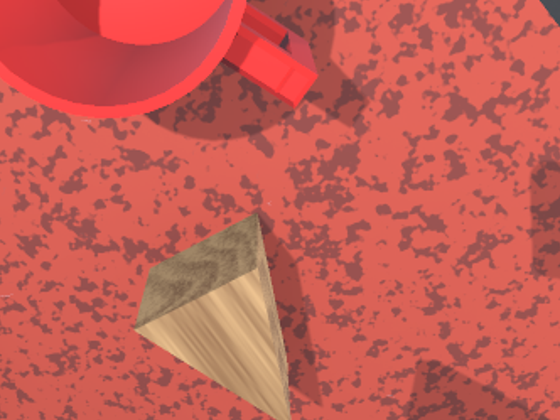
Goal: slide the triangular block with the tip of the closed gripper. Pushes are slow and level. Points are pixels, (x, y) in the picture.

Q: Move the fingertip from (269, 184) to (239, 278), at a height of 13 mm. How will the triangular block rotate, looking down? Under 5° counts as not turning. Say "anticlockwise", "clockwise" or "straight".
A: straight
